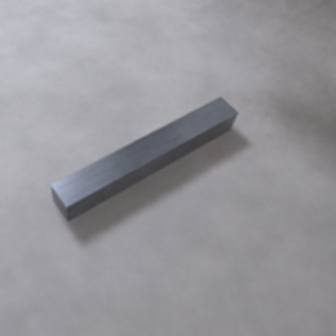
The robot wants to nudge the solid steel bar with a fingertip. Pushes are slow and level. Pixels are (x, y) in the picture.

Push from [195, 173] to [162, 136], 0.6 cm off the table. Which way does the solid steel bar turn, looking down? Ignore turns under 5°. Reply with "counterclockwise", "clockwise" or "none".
counterclockwise
